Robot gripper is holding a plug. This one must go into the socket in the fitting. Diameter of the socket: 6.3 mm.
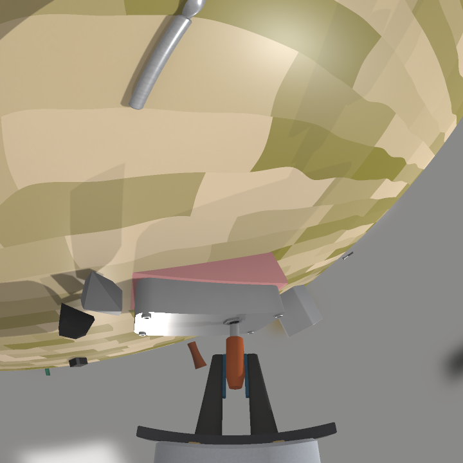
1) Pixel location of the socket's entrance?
(234, 322)

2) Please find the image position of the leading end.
(234, 325)

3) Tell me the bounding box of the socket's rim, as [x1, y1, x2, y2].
[229, 320, 239, 323]

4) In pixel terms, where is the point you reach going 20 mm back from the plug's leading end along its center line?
(234, 353)

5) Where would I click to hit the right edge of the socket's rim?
(239, 321)

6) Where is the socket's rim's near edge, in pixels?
(234, 321)

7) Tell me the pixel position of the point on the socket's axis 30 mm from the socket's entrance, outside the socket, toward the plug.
(243, 370)

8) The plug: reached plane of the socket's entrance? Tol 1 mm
yes

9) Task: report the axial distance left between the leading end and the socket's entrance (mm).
1

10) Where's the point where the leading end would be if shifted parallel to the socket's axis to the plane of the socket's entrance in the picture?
(234, 323)

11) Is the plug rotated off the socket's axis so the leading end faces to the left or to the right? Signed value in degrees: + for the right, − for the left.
+7.5

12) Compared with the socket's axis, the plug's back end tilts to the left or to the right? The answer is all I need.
left

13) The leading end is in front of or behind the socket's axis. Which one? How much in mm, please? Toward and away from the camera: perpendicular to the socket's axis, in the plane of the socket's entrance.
Unclear from this view: somewhere between 5 mm in front and 6 mm behind. I'd look again from closer, or from another side.

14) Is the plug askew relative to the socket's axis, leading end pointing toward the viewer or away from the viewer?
away
